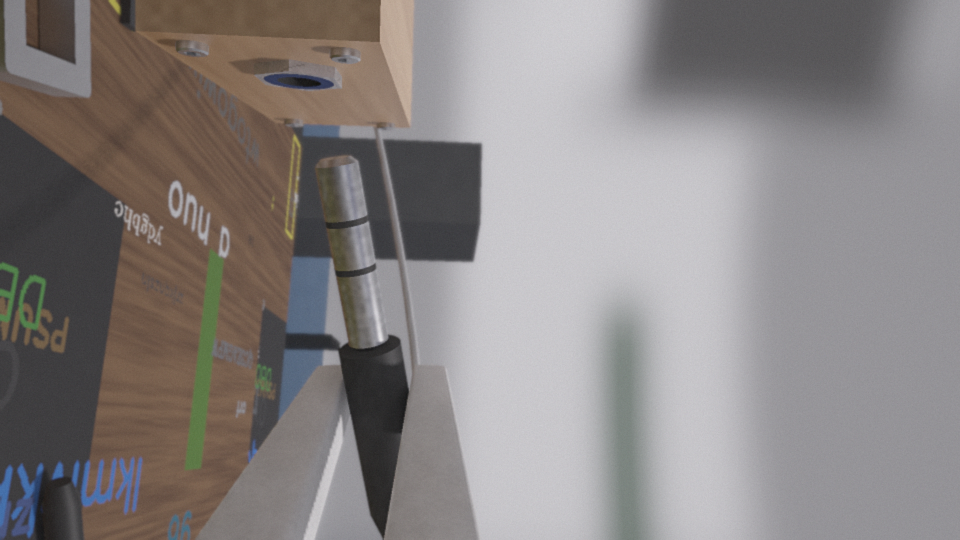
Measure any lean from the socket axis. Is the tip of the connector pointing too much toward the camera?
Yes
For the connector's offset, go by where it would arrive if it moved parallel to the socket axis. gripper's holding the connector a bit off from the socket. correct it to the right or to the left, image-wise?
to the left
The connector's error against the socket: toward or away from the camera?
Toward
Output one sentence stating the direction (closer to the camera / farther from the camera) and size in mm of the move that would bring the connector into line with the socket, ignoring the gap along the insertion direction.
Move it 13.4 mm farther from the camera.
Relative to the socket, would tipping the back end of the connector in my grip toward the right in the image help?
No
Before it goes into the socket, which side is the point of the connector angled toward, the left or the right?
It's angled toward the left.
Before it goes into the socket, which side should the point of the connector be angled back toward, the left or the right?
It should be angled back toward the right.
